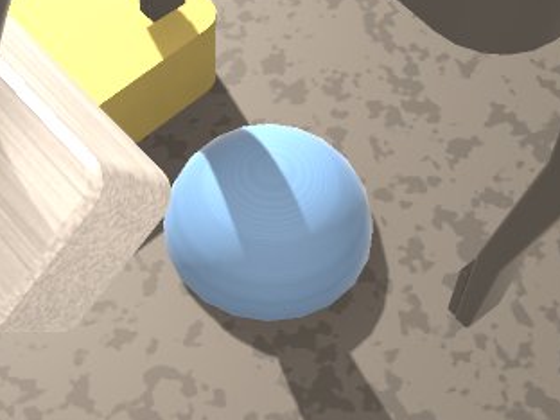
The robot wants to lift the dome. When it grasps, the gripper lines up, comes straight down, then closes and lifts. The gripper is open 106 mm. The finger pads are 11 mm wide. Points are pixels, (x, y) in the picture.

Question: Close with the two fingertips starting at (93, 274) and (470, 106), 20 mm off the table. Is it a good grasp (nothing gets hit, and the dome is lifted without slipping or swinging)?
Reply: No.
